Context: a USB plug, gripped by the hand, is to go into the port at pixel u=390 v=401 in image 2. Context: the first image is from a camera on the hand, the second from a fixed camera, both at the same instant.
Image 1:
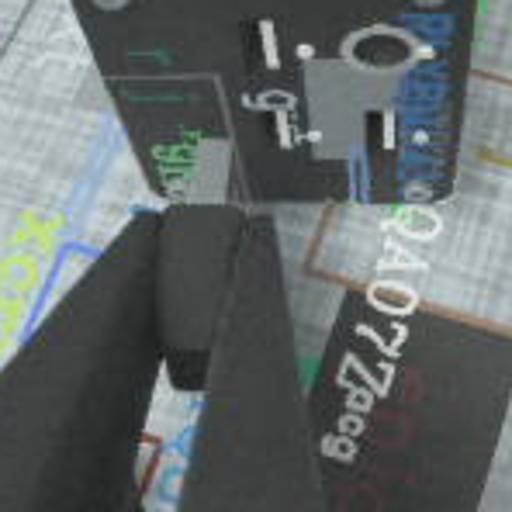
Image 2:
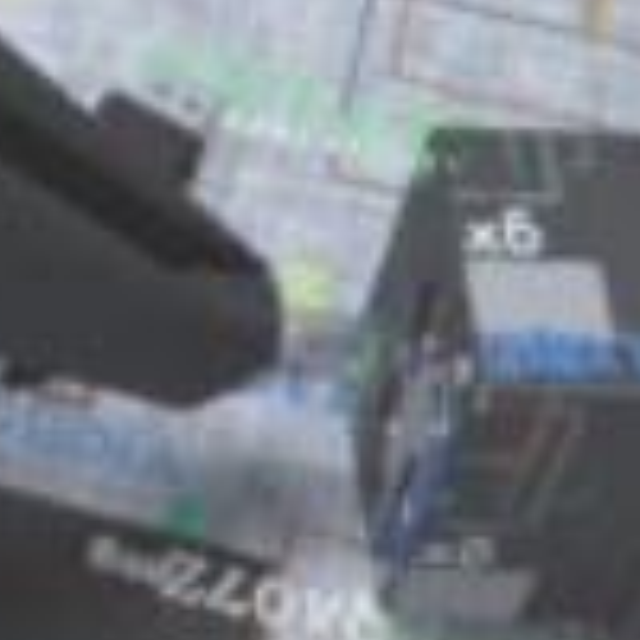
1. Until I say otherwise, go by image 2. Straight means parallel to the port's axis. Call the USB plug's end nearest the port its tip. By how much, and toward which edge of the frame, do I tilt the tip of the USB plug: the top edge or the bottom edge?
6° toward the top edge
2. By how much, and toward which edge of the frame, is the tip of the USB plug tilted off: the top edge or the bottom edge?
6° toward the bottom edge
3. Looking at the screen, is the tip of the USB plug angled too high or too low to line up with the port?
Too low
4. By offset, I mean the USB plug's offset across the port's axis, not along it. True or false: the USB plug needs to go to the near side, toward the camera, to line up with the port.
True
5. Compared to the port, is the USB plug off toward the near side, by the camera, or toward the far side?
Toward the far side, 2 mm.
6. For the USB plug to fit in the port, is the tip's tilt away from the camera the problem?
Yes
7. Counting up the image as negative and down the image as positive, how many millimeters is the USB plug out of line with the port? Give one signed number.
-7 mm
